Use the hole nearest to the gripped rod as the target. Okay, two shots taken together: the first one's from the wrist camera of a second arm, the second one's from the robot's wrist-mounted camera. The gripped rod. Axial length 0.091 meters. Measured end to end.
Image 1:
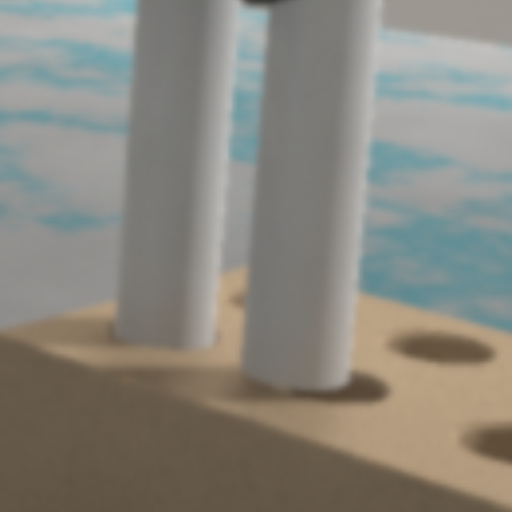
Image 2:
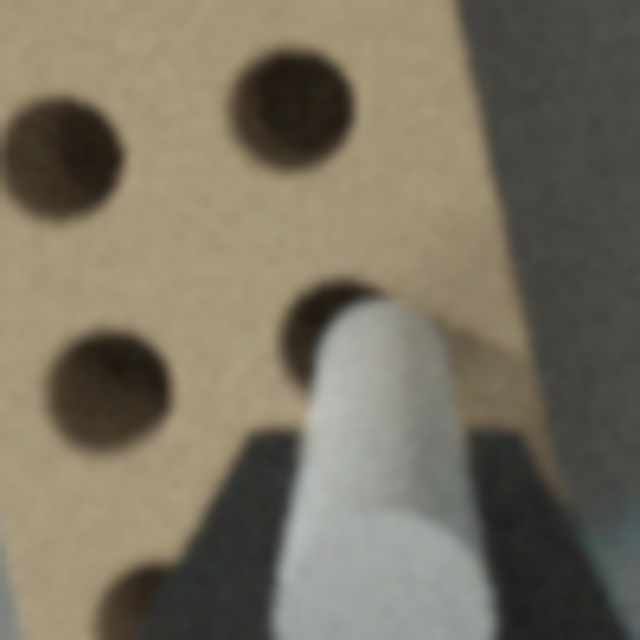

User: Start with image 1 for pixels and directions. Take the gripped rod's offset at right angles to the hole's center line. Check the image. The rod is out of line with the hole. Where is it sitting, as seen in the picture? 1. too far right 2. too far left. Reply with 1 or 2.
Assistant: 2
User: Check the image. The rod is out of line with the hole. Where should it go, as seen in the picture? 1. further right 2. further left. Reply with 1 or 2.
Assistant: 1
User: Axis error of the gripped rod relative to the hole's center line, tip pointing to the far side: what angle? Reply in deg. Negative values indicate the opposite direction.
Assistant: 0
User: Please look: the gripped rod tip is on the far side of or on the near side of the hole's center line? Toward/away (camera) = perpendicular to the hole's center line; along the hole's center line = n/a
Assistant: near side
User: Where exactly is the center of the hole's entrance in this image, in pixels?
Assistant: (328, 383)
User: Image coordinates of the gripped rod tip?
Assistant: (293, 372)
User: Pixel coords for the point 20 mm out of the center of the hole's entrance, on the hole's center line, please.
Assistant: (340, 239)
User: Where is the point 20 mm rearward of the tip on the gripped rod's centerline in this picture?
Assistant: (305, 227)
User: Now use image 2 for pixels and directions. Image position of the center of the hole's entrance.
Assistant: (345, 343)
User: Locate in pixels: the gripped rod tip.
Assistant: (383, 363)
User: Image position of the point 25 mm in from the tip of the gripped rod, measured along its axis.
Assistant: (383, 409)
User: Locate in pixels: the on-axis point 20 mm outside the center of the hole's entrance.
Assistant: (341, 376)
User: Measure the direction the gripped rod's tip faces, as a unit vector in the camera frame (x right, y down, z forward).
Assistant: [0.00, 0.01, 1.00]
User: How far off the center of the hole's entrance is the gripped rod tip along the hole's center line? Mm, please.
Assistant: 1.6 mm
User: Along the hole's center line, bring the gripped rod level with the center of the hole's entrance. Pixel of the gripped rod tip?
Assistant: (383, 361)
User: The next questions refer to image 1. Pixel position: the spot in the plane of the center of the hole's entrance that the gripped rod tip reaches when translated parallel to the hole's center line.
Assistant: (292, 383)
